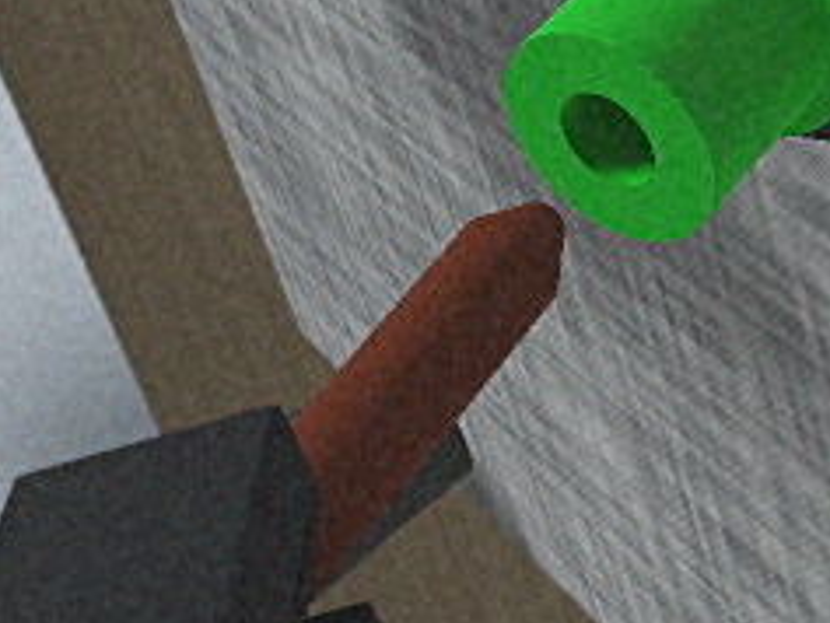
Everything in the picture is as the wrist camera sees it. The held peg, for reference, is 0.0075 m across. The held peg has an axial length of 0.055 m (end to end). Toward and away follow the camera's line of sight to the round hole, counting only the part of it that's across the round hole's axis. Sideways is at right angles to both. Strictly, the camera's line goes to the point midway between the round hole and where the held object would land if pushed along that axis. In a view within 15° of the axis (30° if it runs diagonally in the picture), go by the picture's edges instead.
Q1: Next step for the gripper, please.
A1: Tilt the held peg's back end 3° left and 3° away from the camera, pivoting on its leading end. Move the held peg 1 mm left and 1 mm away from the camera. Then slide it straight in.
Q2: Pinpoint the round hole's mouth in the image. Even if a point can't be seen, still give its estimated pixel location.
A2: (606, 139)
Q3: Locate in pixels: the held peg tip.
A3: (544, 220)
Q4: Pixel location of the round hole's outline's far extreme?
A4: (583, 163)
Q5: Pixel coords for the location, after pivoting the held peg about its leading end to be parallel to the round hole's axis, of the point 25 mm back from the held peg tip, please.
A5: (303, 473)
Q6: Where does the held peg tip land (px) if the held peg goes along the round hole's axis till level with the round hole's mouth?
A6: (620, 140)
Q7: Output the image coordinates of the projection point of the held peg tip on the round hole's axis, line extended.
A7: (530, 218)
